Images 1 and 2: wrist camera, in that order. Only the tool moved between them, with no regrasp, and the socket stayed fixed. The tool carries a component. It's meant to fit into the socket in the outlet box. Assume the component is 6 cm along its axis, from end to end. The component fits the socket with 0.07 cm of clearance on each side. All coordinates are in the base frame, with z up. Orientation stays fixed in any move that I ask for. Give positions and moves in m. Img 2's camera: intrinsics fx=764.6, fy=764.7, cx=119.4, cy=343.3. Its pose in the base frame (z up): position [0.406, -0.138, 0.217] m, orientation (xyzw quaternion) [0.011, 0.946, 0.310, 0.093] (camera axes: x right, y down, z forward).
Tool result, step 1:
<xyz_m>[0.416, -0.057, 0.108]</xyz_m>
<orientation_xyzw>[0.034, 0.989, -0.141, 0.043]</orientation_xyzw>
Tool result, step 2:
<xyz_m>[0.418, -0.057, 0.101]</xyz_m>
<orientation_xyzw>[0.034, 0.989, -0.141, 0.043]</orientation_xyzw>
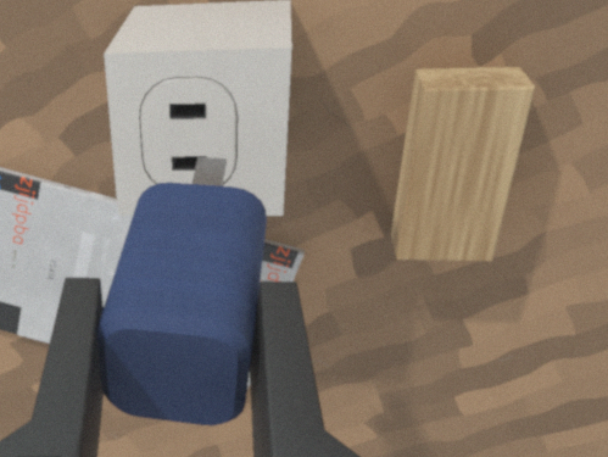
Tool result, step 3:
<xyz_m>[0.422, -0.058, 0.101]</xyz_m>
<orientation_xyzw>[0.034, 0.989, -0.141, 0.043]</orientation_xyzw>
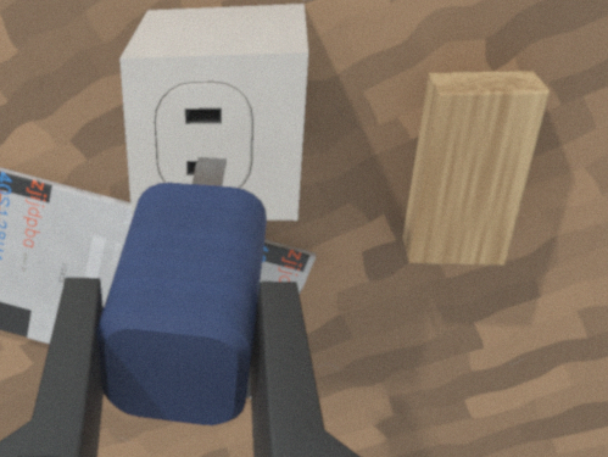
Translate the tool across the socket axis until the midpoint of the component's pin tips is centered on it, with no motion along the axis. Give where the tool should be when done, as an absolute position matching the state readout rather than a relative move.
[0.425, -0.063, 0.101]

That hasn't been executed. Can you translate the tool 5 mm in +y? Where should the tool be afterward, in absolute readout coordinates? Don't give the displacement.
[0.422, -0.053, 0.101]

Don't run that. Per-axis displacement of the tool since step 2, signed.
[0.004, -0.001, 0.000]

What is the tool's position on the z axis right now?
0.101
